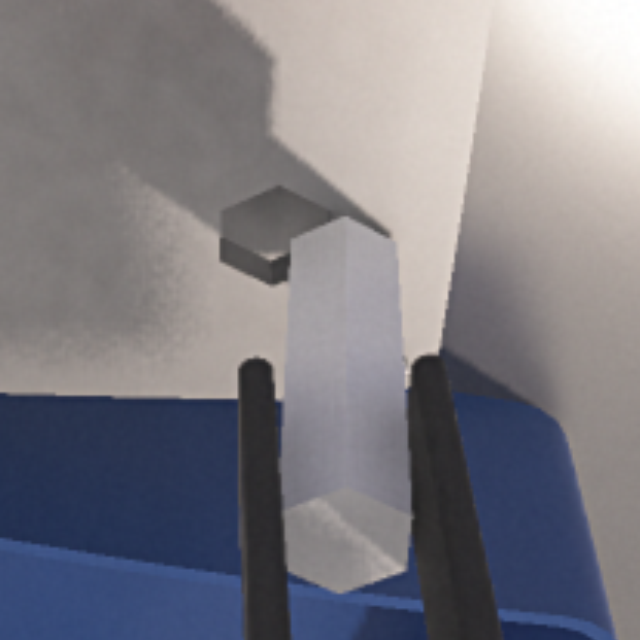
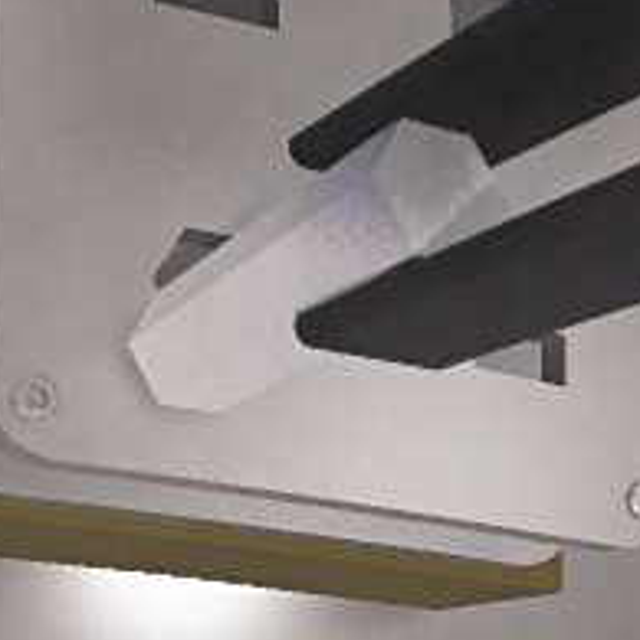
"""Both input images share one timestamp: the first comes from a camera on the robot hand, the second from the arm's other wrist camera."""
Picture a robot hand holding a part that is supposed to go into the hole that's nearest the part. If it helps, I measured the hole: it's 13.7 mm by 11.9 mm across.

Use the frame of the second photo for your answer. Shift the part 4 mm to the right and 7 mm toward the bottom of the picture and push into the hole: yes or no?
No. That move goes the wrong way. Tilt the part's tail end 4.4 degrees to the left and 4.2 degrees toward the bottom of the picture, pivoting on its tip. Twist it 2.1 degrees clockwise, as seen from its tail end. Move the part 4 mm to the right and 7 mm toward the top of the picture. Then slide it straight in.
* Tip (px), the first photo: (342, 266)
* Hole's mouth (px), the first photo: (275, 237)
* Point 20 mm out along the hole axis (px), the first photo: (284, 363)
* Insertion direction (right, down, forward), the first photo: [-0.02, -0.55, 0.83]
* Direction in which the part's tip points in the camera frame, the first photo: [0.06, -0.49, 0.87]
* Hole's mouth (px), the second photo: (215, 288)
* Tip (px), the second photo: (187, 352)
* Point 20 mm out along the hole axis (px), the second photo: (308, 229)
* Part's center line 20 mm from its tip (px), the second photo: (294, 285)
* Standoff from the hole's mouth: 1 mm
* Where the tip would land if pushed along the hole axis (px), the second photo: (184, 354)
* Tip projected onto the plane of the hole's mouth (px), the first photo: (342, 261)
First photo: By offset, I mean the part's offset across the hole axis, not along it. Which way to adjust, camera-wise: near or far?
Near.
